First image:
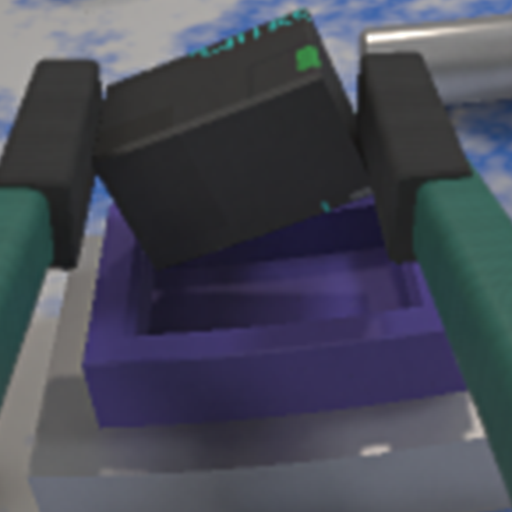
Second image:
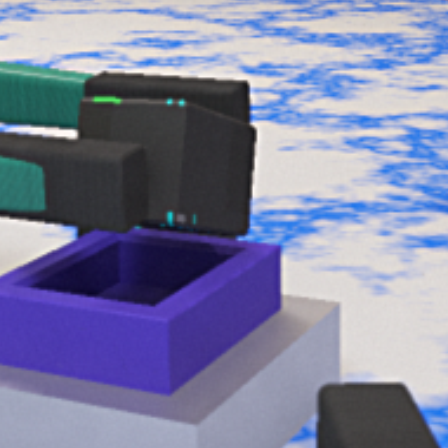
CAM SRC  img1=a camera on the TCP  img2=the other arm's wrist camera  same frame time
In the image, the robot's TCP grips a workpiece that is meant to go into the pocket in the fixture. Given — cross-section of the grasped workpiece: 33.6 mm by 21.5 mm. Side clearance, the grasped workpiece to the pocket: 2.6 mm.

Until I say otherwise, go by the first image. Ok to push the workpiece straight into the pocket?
Not yet. Tilt the workpiece's back end 17° to the right, pivoting on its leading end. Move the workpiece 6.2 mm toward the viewer. Then push it straight in.
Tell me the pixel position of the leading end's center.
(262, 194)
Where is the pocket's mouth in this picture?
(268, 261)
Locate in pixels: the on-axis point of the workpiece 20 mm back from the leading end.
(207, 90)
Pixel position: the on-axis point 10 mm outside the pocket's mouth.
(261, 208)
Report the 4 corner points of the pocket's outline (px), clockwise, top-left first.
(144, 222), (385, 196), (412, 301), (132, 330)
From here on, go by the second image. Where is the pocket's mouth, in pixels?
(133, 265)
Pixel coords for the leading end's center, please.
(161, 227)
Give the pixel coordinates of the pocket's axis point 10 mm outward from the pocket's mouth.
(132, 214)
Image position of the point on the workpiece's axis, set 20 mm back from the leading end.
(171, 121)
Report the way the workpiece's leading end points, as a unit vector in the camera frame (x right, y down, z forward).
[-0.10, 0.99, -0.14]
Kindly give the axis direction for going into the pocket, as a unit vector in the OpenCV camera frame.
[0.02, 0.99, 0.14]
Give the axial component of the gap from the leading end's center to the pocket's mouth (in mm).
8.2 mm
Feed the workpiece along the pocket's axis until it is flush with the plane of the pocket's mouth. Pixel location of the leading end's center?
(162, 270)
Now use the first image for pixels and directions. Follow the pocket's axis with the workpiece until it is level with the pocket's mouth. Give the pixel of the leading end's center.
(268, 236)
